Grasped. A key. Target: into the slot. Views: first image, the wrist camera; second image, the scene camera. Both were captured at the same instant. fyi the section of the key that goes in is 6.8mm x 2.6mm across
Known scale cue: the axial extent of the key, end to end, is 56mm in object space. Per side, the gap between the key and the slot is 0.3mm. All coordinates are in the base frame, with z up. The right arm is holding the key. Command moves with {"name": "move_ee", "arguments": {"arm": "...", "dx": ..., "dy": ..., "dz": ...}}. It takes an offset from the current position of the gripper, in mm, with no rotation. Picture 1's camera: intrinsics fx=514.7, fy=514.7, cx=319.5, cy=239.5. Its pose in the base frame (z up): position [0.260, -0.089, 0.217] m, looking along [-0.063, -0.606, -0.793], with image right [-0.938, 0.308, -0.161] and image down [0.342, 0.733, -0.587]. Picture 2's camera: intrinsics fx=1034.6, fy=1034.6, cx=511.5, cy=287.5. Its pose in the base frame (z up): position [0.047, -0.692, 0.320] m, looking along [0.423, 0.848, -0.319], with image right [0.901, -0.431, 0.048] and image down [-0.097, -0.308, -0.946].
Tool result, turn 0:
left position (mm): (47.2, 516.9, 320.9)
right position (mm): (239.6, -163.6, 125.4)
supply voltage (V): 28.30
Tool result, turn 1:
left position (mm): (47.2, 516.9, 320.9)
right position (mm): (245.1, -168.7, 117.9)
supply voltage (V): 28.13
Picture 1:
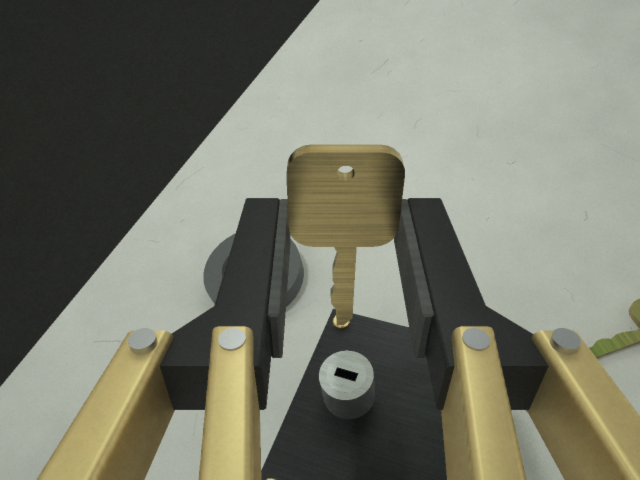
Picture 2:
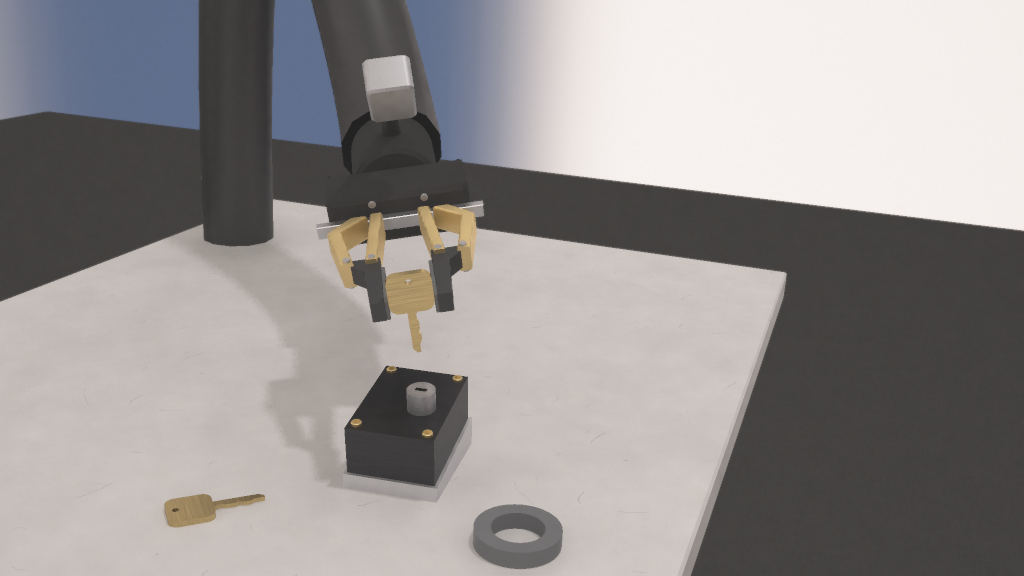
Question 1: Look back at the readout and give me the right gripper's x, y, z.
(245.1, -168.7, 117.9)
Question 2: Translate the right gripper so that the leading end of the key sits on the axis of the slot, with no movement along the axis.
{"name": "move_ee", "arguments": {"arm": "right", "dx": 0.7, "dy": 0.9, "dz": 0.2}}
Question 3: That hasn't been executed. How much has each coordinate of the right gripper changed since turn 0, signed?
(5.5, -5.1, -7.5)
